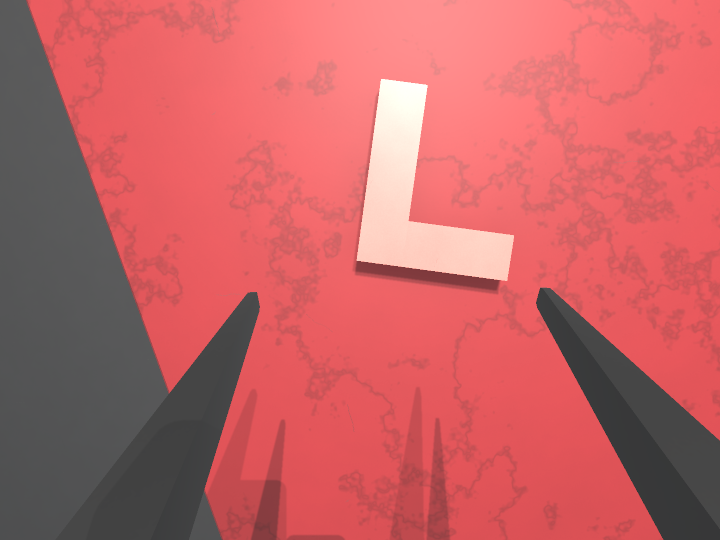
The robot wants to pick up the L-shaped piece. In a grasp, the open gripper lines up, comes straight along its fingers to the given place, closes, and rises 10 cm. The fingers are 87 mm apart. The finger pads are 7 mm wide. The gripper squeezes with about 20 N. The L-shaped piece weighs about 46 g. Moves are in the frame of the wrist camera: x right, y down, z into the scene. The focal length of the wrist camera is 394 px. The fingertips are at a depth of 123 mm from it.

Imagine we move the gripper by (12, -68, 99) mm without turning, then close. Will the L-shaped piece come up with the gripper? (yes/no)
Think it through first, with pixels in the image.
Open fingertips: (324, 165) and (479, 162)
Their height above the table: 11 mm
Way in: clear.
The fingers overlap it by 4 mm from their tips.
Width at the pads: 27 mm
Once gripped, the pads press on it about 15° from head-on.
Weight: about 46 g
Center of mass: (415, 203)
The pads can hold that.
Answer: yes

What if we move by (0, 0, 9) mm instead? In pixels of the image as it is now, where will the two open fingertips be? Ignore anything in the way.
(265, 297) and (525, 293)

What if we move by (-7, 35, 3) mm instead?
(237, 408) and (511, 405)
